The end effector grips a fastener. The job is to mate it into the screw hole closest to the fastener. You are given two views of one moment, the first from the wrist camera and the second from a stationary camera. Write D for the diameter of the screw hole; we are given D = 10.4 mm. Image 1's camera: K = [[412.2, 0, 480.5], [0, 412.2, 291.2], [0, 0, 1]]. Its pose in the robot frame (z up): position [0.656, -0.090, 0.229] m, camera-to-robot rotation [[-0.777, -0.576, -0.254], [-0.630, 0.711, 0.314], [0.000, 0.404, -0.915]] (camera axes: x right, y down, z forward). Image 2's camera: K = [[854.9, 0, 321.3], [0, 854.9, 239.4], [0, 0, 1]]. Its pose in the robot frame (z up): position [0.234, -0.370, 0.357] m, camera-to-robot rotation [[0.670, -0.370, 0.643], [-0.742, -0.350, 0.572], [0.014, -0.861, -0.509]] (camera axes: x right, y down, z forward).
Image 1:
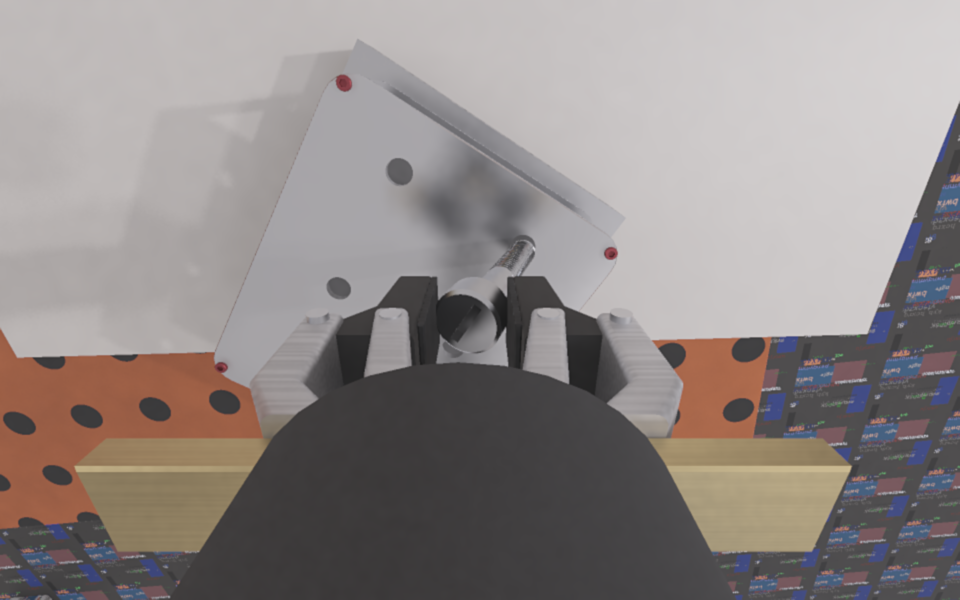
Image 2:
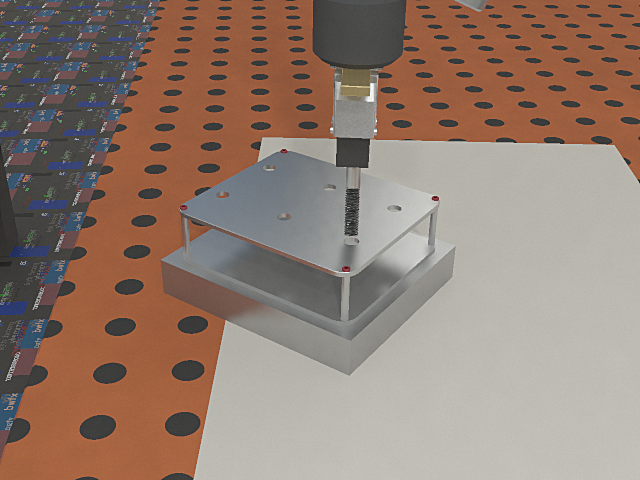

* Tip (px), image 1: (523, 251)
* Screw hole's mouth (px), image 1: (522, 247)
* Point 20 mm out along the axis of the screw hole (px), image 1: (527, 264)
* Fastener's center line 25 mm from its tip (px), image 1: (505, 273)
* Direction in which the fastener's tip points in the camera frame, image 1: [0.33, -0.38, 0.86]
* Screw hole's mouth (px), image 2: (351, 241)
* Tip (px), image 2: (351, 235)
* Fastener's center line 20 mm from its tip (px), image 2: (352, 205)
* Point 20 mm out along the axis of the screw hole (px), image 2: (352, 214)
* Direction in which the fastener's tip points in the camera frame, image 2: [-0.03, 0.98, 0.20]
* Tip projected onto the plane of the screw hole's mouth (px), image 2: (350, 240)
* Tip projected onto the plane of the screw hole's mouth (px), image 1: (522, 248)
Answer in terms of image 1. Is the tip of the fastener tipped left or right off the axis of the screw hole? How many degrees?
18° right
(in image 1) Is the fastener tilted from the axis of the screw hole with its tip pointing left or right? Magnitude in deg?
18° right
